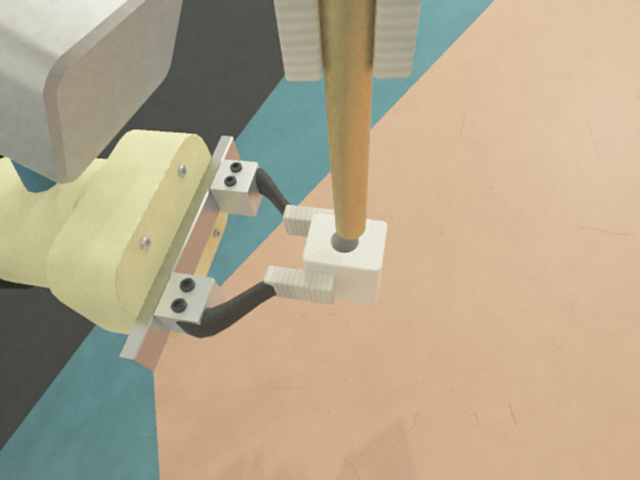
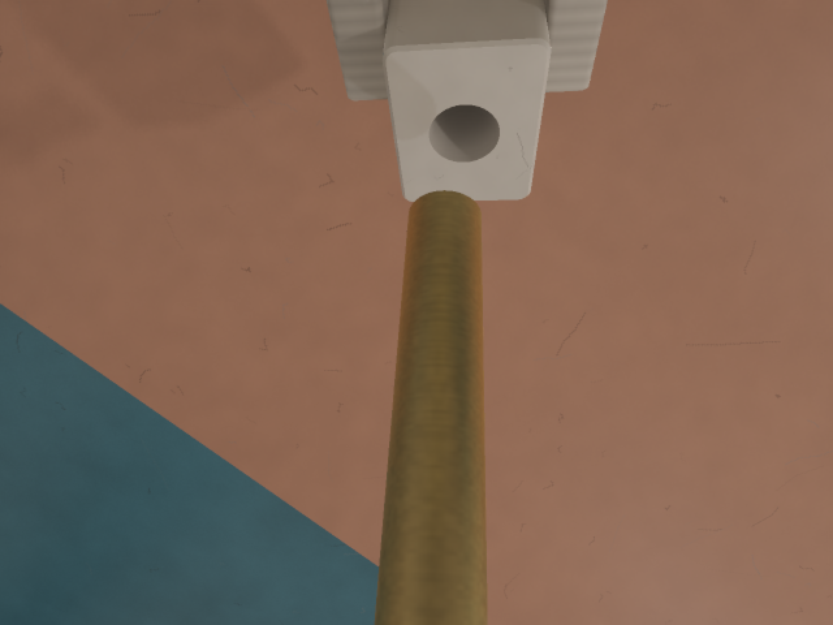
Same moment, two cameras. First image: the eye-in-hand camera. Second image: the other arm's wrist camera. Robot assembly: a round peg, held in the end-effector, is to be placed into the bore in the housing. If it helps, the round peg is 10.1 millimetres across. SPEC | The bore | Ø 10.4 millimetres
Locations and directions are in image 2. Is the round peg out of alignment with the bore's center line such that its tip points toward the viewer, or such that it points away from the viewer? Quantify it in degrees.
0°
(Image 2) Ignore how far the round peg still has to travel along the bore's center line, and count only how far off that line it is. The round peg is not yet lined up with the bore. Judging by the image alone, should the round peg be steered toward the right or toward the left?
Toward the right
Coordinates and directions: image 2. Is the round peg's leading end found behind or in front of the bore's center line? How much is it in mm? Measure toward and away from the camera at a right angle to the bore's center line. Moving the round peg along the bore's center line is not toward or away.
behind, 3 mm
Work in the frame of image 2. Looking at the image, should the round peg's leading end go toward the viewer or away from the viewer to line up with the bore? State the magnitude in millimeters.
toward, 3 mm
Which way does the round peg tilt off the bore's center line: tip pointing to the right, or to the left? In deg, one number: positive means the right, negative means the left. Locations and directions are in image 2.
0
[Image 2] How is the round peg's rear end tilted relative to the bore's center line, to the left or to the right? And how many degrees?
0°
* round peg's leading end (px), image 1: (350, 226)
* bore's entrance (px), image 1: (344, 240)
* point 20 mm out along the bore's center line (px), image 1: (343, 207)
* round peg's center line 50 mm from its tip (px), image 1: (348, 98)
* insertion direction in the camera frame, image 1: [0.07, 0.54, 0.84]
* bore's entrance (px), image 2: (464, 135)
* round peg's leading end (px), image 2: (444, 216)
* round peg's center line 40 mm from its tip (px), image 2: (434, 526)
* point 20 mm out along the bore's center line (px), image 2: (464, 241)
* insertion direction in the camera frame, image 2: [0.05, -0.86, 0.51]
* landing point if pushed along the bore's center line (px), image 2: (446, 149)
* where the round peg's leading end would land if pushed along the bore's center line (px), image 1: (350, 248)
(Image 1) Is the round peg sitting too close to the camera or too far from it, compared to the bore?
Too close
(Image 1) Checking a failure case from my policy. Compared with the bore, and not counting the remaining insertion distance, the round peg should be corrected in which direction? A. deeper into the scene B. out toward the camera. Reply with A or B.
A
